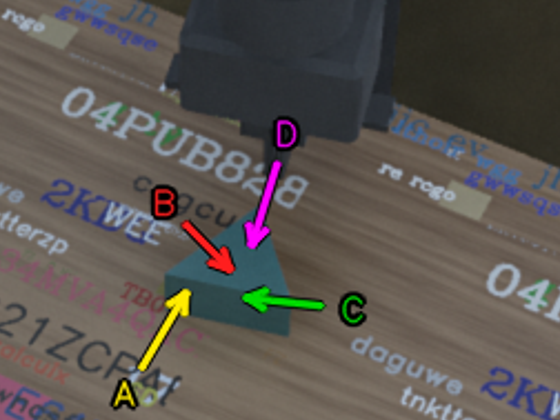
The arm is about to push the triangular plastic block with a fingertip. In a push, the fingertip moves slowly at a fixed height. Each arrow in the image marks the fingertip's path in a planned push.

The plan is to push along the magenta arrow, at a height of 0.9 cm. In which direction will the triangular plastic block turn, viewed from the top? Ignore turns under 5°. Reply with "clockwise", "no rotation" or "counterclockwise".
no rotation
